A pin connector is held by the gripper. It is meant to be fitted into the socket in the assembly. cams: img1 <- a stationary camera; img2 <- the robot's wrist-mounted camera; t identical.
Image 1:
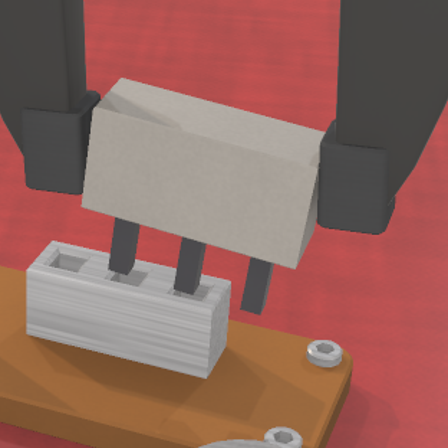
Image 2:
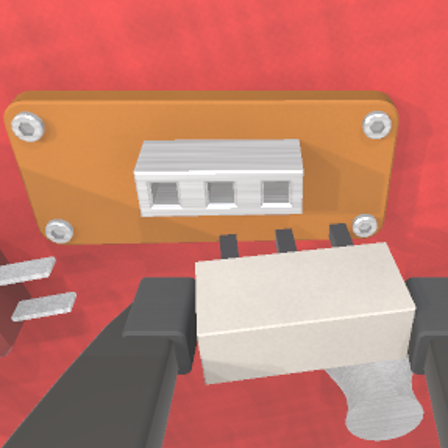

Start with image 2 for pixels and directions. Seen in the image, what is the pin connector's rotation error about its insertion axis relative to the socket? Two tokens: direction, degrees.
anticlockwise 2
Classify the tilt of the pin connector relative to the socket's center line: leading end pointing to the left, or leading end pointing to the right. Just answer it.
left
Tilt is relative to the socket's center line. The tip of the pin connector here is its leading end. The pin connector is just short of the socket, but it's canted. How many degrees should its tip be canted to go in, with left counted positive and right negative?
-5°
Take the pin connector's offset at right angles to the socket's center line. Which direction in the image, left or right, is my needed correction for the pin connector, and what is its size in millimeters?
Left, 13.5 mm
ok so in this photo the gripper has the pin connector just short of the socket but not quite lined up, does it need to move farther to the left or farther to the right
farther to the left
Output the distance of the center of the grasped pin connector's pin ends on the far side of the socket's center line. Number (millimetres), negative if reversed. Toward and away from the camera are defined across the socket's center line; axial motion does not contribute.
+7.3
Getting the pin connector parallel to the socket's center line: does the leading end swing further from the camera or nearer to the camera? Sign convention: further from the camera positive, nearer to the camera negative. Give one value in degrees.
0
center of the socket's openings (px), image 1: [128, 273]
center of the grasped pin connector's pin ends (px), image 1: [186, 287]
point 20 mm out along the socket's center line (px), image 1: [132, 175]
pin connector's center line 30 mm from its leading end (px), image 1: [213, 132]
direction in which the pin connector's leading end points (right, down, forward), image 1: [-0.12, 0.83, 0.54]
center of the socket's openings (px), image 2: [220, 194]
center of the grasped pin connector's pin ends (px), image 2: [283, 235]
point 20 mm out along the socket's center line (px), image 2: [215, 253]
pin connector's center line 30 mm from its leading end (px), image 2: [307, 338]
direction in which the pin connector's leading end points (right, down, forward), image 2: [-0.16, -0.60, 0.78]
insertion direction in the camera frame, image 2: [-0.07, -0.60, 0.79]
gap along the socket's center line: 4.9 mm
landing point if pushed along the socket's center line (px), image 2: [282, 222]
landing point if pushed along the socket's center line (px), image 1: [184, 311]
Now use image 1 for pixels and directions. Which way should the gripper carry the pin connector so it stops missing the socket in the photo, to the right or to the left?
It should carry it to the left.
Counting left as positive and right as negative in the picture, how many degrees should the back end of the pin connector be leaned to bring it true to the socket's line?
5°
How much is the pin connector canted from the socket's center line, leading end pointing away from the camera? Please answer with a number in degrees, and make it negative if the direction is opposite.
+2
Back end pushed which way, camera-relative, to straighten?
Away from the camera.
